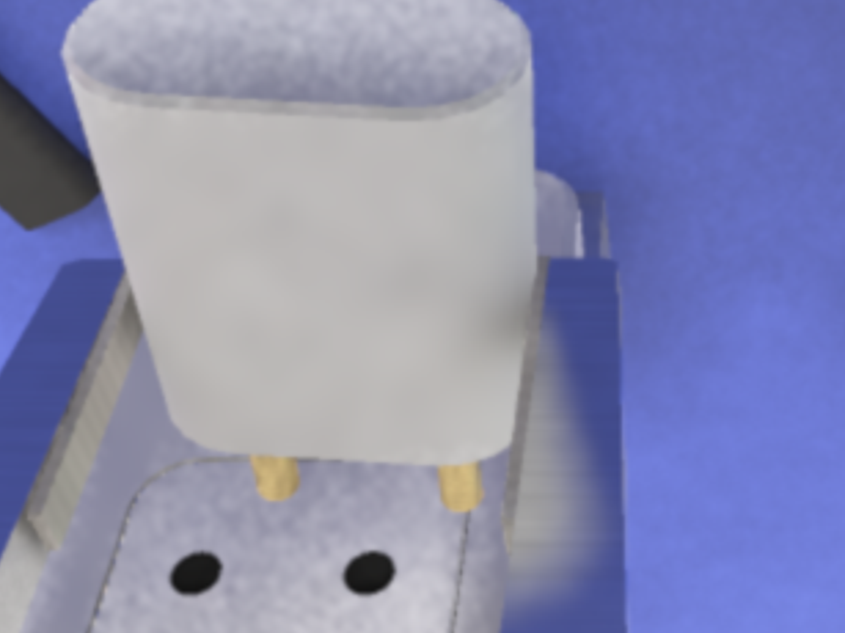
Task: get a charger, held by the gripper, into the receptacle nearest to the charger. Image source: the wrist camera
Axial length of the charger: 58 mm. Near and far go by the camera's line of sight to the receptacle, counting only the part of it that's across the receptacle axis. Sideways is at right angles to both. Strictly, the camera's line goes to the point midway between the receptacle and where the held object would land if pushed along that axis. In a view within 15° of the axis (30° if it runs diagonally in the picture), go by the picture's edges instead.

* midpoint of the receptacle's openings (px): [282, 573]
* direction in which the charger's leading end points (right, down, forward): [-0.03, 0.71, 0.71]
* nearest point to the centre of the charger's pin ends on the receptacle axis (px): [259, 516]
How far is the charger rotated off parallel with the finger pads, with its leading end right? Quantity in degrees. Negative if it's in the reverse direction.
-5
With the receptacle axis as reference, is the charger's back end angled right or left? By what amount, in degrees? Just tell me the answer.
right, 4°
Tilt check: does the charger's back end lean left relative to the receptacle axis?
no
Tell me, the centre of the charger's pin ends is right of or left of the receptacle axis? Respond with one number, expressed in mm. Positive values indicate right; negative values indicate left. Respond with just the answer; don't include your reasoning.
11.2
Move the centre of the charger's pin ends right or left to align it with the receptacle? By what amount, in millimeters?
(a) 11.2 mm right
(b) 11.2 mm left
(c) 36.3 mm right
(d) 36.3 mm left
b
